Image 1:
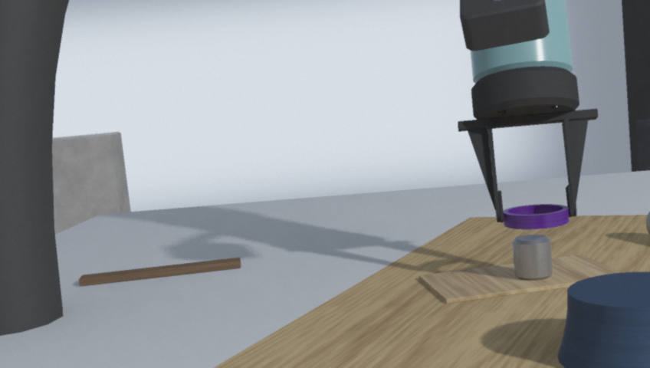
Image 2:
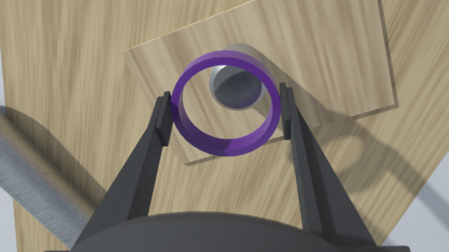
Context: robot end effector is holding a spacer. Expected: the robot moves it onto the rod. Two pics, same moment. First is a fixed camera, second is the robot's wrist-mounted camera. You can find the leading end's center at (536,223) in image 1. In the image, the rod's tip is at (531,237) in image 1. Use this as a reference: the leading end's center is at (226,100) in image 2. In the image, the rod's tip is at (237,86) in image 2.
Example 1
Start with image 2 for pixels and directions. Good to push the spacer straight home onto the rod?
Yes. It's lined up and straight, so push it straight on.

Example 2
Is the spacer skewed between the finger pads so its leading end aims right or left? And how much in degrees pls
0°
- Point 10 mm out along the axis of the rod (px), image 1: (529,222)
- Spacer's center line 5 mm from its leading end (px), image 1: (535,215)
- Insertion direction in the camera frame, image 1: [0.10, 0.99, 0.12]
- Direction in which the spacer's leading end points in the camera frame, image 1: [0.10, 0.99, 0.12]
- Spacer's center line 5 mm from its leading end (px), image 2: (225,106)
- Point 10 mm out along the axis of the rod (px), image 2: (236,96)
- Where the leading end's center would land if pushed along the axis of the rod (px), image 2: (227,92)
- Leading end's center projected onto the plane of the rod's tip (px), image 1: (537,236)
